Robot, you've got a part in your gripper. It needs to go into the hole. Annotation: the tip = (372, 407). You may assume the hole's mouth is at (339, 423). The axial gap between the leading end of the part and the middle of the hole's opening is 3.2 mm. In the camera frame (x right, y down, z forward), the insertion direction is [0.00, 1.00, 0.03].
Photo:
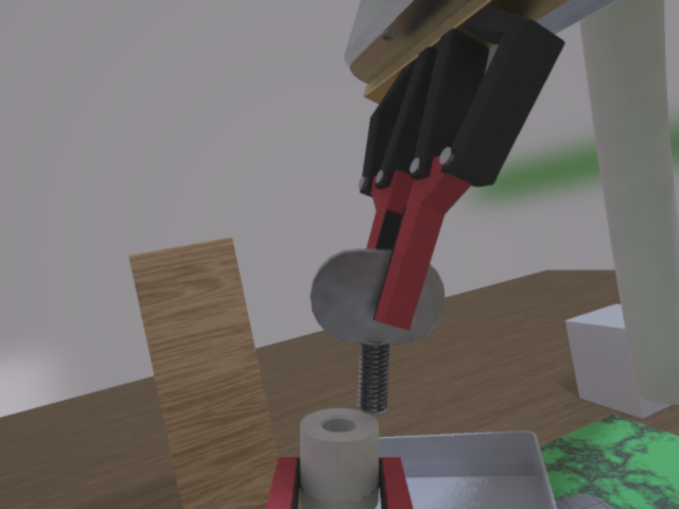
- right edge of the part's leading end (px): (387, 408)
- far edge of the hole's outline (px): (340, 416)
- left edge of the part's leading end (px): (357, 407)
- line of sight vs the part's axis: 63.6°
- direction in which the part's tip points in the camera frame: [-0.03, 0.99, 0.12]
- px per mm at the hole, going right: 3.2
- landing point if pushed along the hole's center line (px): (372, 417)

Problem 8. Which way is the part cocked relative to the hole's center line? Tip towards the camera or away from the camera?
away

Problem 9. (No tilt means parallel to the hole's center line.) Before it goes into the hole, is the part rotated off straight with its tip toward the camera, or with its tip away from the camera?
It's rotated with its tip away from the camera.

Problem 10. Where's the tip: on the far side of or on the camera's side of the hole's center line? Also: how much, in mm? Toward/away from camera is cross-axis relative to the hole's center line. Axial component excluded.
far side, 5.1 mm

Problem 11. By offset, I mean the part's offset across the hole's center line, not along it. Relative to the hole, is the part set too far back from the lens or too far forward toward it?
Too far back from the lens, 5.1 mm.

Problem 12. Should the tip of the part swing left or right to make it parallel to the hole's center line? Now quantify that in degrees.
right, 1.8°
